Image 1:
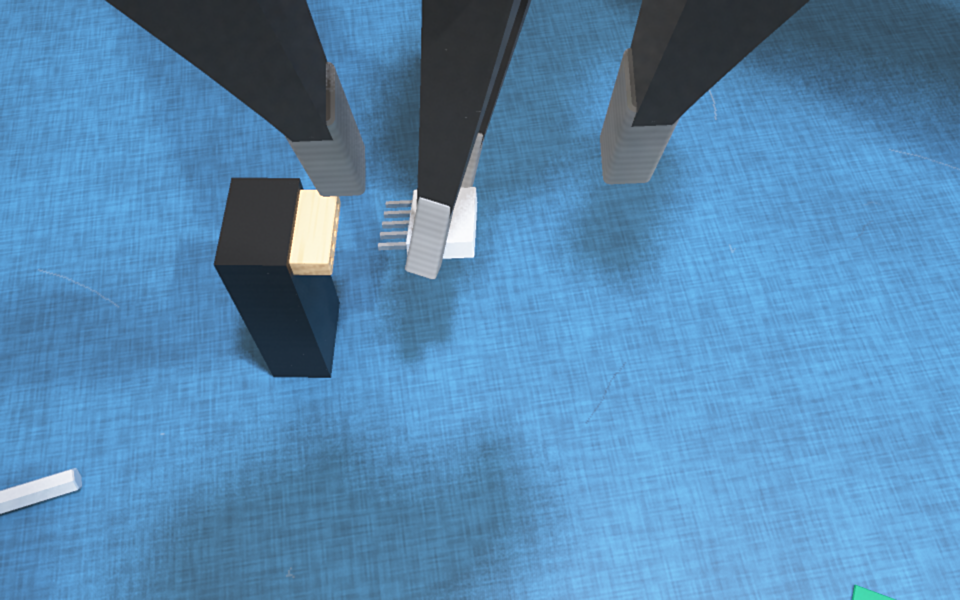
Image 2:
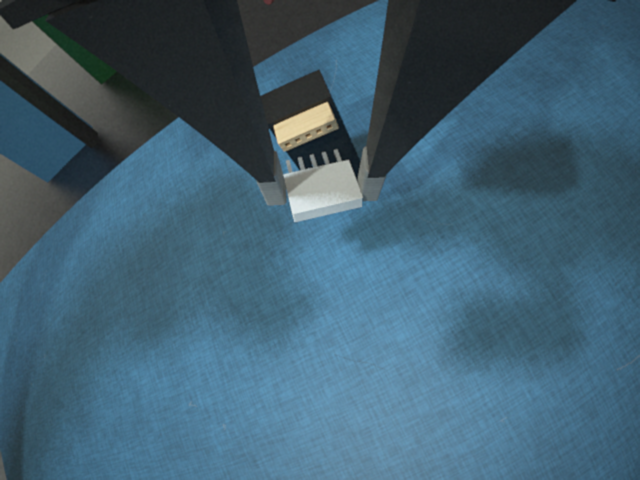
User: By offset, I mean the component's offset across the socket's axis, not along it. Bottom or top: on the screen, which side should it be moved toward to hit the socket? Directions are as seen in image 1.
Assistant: bottom

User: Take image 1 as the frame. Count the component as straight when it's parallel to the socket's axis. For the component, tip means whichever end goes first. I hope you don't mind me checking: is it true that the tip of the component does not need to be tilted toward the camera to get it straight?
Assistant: No

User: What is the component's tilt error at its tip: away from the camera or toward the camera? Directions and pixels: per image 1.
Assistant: The tip is off by 2.9° away from the camera.

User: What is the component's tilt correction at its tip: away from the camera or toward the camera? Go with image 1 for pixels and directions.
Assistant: The tip needs 2.9° toward the camera.

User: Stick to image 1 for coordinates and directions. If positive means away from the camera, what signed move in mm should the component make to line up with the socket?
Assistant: +4.1 mm

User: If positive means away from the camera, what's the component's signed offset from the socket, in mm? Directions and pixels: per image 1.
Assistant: -4.1 mm

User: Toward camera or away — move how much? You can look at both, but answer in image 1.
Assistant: 4.1 mm away from the camera.

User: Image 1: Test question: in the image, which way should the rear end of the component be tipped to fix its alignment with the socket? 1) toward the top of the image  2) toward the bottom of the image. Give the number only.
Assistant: 2

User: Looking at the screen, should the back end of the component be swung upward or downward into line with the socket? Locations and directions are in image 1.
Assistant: downward

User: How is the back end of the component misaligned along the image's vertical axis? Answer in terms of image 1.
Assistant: Tilted up
